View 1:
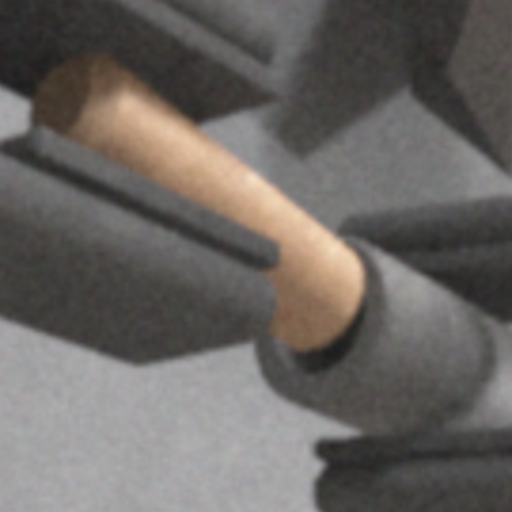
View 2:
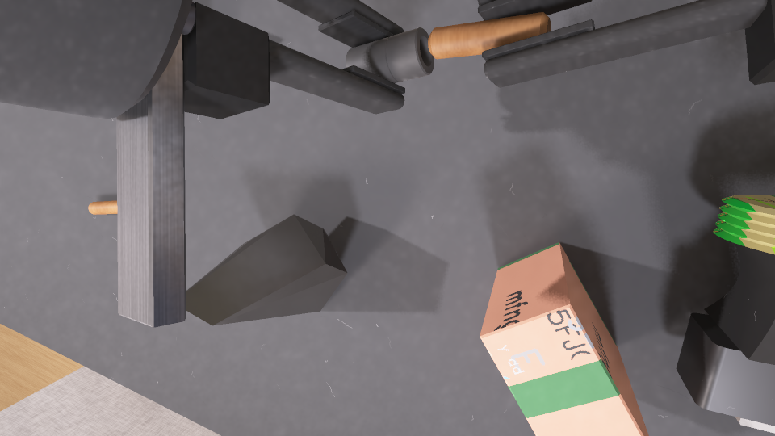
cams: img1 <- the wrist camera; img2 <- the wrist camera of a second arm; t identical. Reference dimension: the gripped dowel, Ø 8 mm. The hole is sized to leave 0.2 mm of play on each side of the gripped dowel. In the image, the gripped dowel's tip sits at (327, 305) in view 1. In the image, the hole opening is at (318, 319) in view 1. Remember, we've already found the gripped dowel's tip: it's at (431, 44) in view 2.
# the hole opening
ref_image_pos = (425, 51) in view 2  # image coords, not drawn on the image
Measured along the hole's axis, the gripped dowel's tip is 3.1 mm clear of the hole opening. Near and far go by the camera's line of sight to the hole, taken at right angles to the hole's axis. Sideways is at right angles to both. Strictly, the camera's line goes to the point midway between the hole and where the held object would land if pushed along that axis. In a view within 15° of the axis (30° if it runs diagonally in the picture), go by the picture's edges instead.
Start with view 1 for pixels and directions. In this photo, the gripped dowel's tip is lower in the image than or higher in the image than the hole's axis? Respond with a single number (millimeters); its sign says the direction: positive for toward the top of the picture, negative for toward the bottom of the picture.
1.2

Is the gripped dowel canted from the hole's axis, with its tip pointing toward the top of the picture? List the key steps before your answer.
Tip at (327, 305)
30 mm back along its center line: (63, 105)
If it were straight, that would be at (62, 166)
The difference has a component of 55.3 px toward the top of the picture
At about 16.99 px/mm, that's 55.3 / 16.99 = 3.3 mm
Its back end leans asin(3.3 / 30) = 6° that way, so its tip points toward the bottom of the picture
Final answer: no

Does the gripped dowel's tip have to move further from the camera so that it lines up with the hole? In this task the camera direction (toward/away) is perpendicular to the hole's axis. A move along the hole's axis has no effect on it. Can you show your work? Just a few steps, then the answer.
View 1: tip at (327, 305), hole at (318, 319)
View 2: tip at (431, 44), hole at (425, 51)
Let g be the gap along the axis, d the offset away from view 1's camera, and s the offset downward in view 1
s ≈ -1.2 mm
In view 1 it looks -0.1 mm out along the axis: 0.62 g + 0.78 d + 0.01 s = -0.1
In view 2 it looks 1.9 mm out along the axis: 0.93 g + 0.22 d + 0.29 s = 1.9
Solving: g = 3.0 mm, d = -2.5 mm
Final answer: yes

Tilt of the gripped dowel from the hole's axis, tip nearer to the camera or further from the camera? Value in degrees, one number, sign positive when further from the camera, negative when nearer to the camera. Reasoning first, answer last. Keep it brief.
If it were straight, the gripped dowel would be seen about 38° from end-on
It's seen about 43° from end-on
Its back end leans 43 - 38 = 5° further from the camera, so its tip points nearer to the camera
Final answer: -5
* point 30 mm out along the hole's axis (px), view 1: (60, 188)
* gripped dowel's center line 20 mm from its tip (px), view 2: (505, 35)
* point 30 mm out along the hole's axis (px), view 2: (535, 21)
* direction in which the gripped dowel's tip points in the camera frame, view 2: [-0.87, -0.10, 0.48]
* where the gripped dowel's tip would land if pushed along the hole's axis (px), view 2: (421, 47)
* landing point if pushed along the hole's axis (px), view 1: (350, 317)
